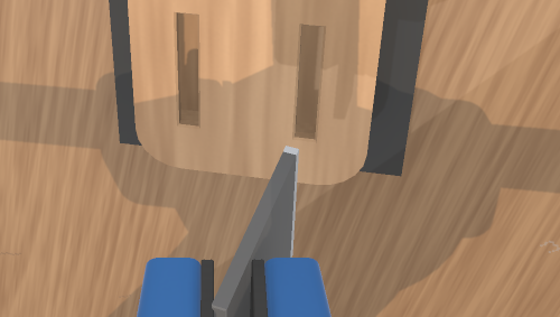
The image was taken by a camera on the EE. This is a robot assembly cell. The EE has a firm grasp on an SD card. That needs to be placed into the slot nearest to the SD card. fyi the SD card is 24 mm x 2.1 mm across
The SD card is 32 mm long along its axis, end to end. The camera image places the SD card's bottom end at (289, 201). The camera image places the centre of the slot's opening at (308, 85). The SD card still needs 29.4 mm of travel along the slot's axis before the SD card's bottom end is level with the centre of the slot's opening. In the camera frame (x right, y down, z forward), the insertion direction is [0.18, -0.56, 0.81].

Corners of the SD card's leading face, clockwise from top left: (286, 144), (299, 148), (293, 253), (281, 250)
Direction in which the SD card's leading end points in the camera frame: [0.36, -0.57, 0.74]
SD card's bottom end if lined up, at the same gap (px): (291, 194)
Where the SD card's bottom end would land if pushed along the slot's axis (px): (307, 92)
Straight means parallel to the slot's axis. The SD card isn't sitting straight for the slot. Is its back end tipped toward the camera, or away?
Away
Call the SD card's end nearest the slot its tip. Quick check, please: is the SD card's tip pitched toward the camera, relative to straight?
Yes
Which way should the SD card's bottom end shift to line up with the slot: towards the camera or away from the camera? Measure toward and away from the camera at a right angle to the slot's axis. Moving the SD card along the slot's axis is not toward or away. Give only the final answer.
Towards
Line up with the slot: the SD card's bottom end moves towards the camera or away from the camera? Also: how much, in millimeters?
2 mm towards
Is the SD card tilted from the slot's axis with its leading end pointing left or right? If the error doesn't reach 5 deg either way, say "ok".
Right
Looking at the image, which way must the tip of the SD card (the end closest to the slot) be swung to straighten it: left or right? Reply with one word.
left
